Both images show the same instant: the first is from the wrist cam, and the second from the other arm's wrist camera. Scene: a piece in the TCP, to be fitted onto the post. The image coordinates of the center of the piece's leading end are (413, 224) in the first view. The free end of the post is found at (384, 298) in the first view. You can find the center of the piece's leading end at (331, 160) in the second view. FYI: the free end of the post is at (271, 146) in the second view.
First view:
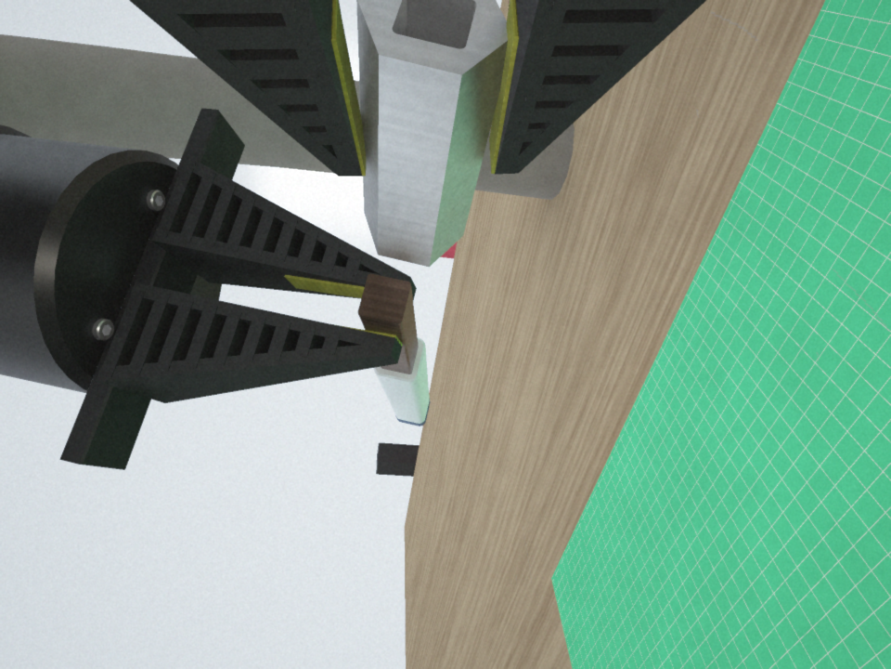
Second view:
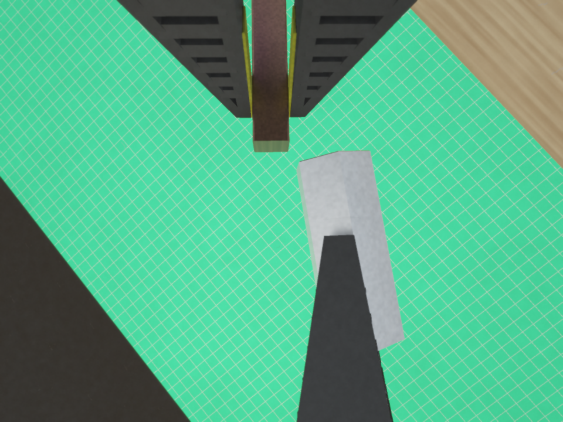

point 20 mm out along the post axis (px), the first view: (374, 259)
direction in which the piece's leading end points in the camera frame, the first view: [-0.11, 0.40, 0.91]
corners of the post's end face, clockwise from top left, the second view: (252, 141), (289, 140), (288, 152), (254, 152)
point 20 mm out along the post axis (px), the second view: (272, 221)
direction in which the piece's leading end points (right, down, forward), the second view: [-0.16, -0.98, 0.07]
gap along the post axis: 3.1 mm
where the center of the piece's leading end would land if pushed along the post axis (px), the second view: (330, 149)
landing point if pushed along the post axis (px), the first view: (414, 231)

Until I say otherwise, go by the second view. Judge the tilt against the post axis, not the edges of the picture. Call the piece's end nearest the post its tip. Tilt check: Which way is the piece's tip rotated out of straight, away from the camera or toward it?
The tip is rotated 5° toward the camera.

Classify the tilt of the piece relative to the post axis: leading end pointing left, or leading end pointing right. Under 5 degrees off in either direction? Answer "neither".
left

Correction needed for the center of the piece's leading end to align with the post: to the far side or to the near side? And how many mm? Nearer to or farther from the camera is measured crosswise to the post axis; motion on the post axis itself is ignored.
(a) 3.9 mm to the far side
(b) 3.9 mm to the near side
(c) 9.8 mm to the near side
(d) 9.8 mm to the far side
b

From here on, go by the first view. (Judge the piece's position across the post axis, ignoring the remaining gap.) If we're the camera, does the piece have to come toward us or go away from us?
toward us

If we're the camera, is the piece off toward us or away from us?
away from us
